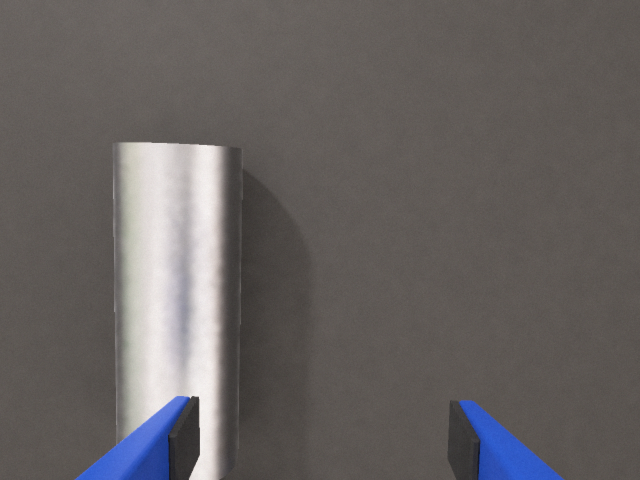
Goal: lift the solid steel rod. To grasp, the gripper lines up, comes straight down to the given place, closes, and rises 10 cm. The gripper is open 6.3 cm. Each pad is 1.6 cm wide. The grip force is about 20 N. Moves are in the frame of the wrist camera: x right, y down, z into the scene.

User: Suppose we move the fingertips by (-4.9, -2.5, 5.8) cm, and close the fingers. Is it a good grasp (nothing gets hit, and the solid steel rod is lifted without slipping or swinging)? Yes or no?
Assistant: Yes

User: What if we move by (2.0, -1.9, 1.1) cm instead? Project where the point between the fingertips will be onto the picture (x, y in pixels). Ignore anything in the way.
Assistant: (396, 343)

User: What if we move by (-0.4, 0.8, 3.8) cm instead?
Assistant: (310, 411)
